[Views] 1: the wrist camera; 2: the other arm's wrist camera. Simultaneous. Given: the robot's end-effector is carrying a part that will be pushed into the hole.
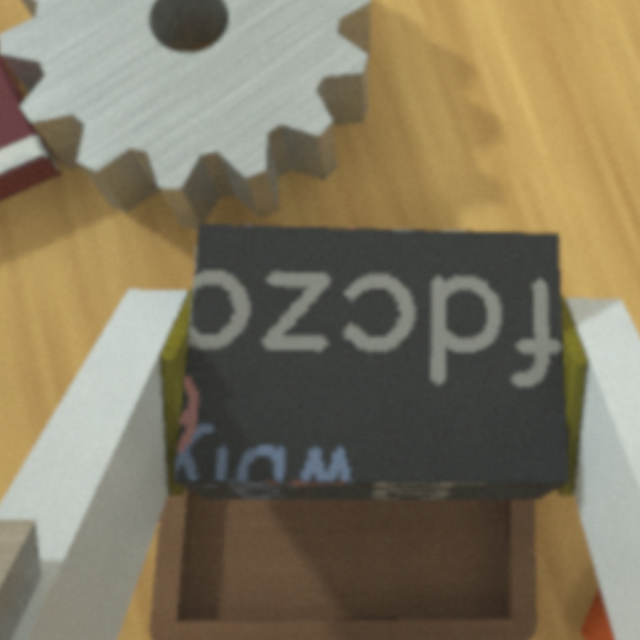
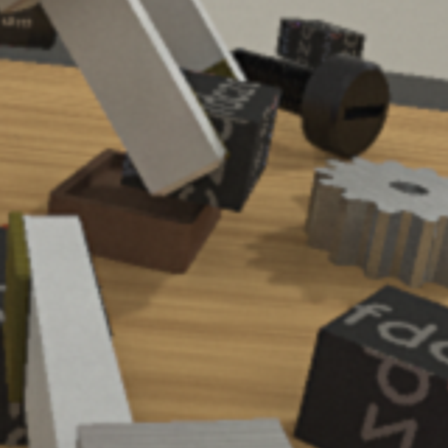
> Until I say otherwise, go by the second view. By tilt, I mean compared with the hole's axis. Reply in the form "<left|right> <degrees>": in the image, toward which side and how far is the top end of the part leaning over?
right 2
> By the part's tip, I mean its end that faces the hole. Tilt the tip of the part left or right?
Right
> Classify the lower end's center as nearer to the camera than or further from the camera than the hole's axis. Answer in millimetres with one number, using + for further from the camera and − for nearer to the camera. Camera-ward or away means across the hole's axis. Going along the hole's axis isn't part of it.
-6.1
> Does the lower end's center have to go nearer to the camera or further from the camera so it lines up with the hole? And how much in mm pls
6.1 mm further
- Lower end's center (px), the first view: (377, 386)
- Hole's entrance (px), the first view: (350, 500)
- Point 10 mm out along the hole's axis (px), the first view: (348, 496)
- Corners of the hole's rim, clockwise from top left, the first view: (195, 387), (509, 390), (512, 618), (176, 622)
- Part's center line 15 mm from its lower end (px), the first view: (378, 363)
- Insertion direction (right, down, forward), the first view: [-0.09, 0.31, 0.94]
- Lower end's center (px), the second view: (198, 175)
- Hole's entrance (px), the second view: (144, 182)
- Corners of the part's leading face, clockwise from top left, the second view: (120, 184), (163, 143), (266, 167), (240, 213)
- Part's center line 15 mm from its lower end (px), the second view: (208, 120)
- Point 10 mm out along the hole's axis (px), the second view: (149, 147)
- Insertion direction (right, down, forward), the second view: [-0.10, 0.96, 0.28]
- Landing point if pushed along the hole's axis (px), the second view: (195, 197)
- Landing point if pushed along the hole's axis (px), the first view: (377, 393)
